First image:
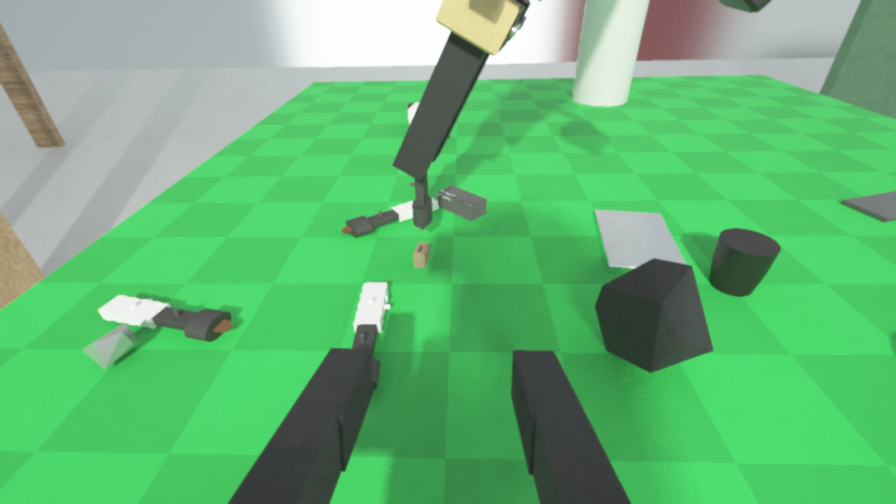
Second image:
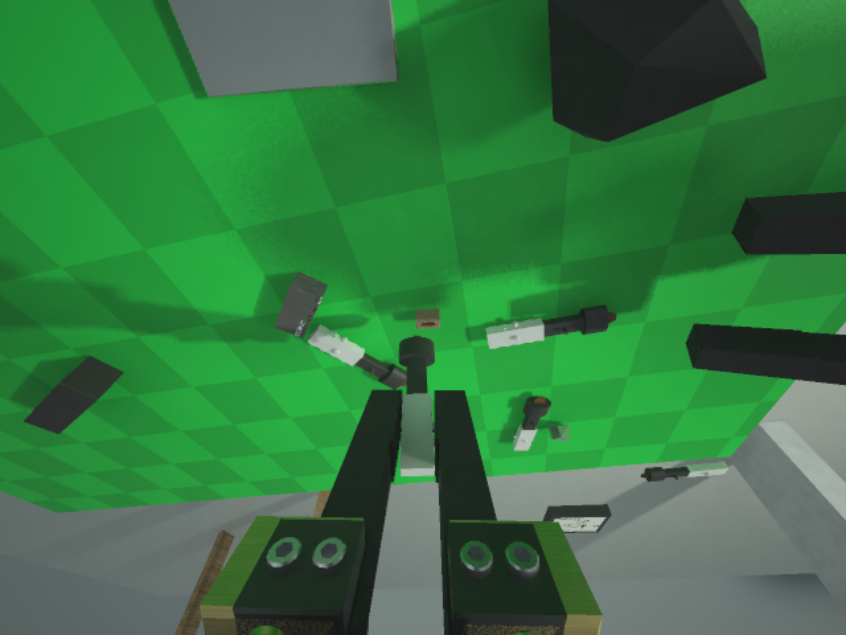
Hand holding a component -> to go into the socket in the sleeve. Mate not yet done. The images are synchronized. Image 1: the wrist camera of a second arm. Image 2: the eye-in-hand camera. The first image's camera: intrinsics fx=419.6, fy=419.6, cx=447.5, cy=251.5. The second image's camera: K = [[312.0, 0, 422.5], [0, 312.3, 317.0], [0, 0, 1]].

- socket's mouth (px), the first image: [421, 248]
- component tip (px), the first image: [423, 228]
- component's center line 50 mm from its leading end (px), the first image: [419, 150]
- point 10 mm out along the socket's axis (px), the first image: [420, 234]
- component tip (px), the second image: [416, 336]
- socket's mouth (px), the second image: [428, 324]
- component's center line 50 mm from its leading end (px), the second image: [417, 415]
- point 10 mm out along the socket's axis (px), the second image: [428, 336]
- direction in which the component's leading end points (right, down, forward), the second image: [-0.02, -0.62, 0.78]
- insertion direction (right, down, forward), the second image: [0.01, -0.64, 0.77]
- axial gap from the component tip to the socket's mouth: 10.1 mm
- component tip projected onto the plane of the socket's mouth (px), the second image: [416, 324]
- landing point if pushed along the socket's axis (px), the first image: [424, 242]

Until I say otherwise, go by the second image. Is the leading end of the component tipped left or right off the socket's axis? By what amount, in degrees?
left, 2°

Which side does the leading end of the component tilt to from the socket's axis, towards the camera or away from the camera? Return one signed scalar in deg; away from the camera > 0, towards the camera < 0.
+1

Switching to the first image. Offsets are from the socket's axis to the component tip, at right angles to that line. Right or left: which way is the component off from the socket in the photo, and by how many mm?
Right, 2.0 mm
